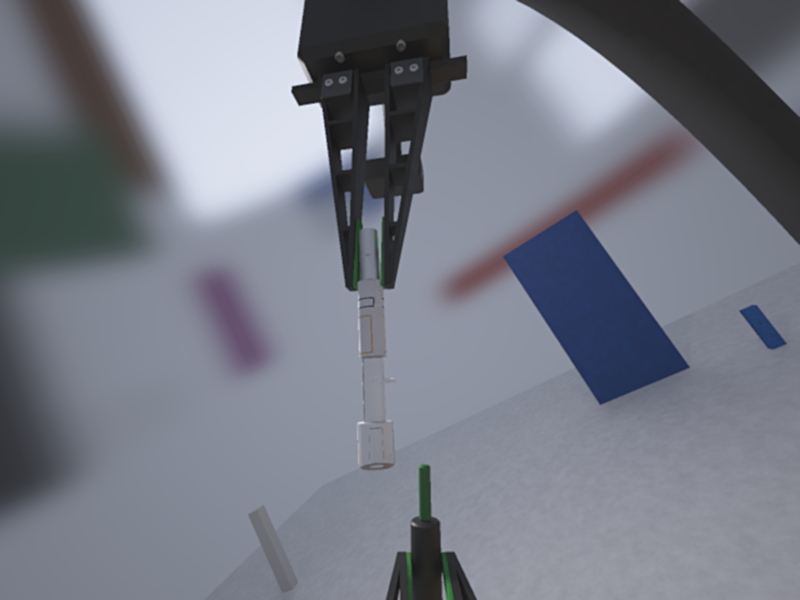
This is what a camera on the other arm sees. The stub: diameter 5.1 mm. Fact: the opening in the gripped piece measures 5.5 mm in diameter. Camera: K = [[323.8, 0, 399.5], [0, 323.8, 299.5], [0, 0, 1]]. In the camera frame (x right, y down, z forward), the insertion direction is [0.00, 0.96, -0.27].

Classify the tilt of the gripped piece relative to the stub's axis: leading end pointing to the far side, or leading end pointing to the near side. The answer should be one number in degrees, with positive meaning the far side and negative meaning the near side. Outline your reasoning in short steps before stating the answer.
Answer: If it were straight, the gripped piece would be seen about 79° from end-on
It's seen about 80° from end-on
Its rear end leans 80 - 79 = 1° to the far side, so its leading end points to the near side
Final answer: -1

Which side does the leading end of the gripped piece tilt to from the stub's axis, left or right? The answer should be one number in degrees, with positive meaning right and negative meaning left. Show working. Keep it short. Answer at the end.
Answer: Leading end at x=376, y=466
50 mm back along its center line: x=372, y=341
If it were straight, that would be at x=379, y=340
The difference has a component of 6.8 px left
At about 2.28 px/mm, that's 6.8 / 2.28 = 3.0 mm
Its rear end leans asin(3.0 / 50) = 3° that way, so its leading end points right
Final answer: 3

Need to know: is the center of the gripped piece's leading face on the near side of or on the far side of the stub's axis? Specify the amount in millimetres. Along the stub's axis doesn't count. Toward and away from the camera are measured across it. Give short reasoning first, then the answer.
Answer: Leading end at x=376, y=466, stub at x=424, y=464
Gap along the axis ≈ 1.3 mm
Pushed straight on, it lands at x=376, y=470
Its miss has a component of 5.5 px to the near side
Scale that way ≈ 0.55 px/mm
Offset = 5.5 / 0.55 = 10.0 mm
Final answer: 10.0 mm to the near side
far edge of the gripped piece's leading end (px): x=378, y=462
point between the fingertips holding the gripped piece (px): x=369, y=288
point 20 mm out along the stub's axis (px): x=423, y=414
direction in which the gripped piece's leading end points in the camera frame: [0.06, 0.96, -0.29]
